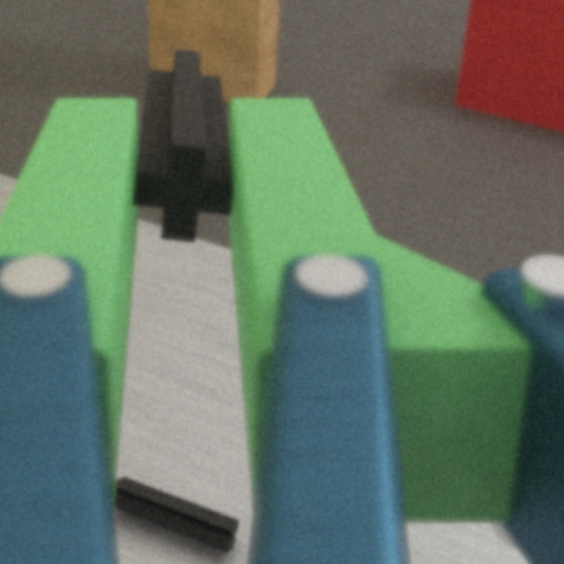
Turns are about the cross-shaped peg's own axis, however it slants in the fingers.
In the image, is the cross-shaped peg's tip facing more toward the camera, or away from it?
away

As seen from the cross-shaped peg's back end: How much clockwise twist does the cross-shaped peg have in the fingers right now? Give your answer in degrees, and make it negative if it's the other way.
6

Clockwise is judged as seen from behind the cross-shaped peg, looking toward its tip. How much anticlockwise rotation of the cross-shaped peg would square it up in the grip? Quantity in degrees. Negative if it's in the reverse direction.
6

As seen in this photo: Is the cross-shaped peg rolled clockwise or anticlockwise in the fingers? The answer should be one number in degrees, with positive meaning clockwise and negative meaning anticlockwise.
6
